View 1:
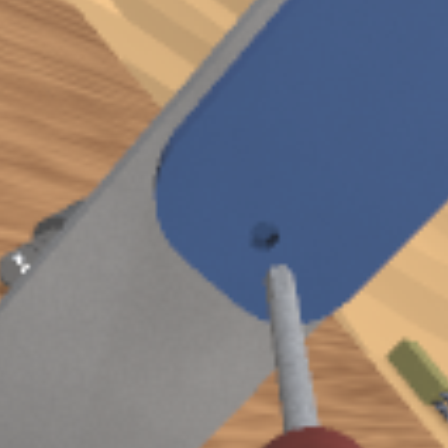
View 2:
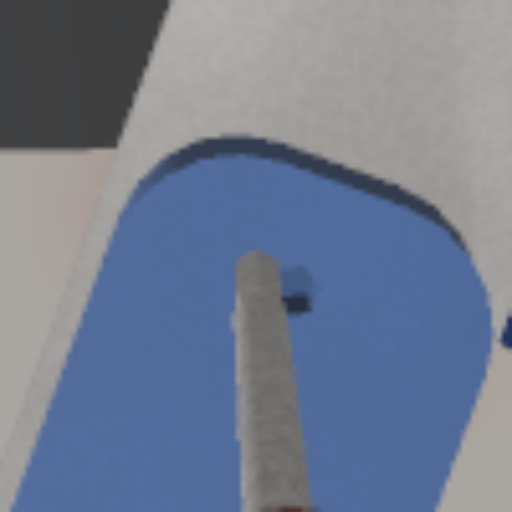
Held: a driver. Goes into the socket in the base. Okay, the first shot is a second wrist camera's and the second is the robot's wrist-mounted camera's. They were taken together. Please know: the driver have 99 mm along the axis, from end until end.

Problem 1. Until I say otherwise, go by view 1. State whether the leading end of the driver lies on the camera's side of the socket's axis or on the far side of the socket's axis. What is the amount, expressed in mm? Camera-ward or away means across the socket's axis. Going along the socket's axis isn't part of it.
far side, 4 mm

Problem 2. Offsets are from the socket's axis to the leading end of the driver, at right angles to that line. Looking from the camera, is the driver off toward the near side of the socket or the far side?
Far side

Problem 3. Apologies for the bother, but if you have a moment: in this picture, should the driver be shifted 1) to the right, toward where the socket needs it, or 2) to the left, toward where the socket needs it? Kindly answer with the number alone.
2
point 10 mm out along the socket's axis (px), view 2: (300,336)

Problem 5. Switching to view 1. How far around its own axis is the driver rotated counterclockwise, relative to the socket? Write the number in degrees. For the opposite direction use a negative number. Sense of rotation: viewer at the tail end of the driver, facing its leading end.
+20

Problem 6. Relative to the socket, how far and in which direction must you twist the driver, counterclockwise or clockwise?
Twist it 20° clockwise.
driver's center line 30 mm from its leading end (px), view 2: (270,433)
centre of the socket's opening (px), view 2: (294,291)
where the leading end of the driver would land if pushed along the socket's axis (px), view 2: (254,255)
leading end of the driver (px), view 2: (256,272)
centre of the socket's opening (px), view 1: (263,236)
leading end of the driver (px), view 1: (278,277)
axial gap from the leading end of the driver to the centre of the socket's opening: 4 mm
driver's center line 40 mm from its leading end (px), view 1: (300,419)
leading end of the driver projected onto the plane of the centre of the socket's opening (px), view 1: (276,264)

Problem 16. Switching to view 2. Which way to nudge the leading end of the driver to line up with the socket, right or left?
right

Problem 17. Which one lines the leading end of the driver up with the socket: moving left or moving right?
right
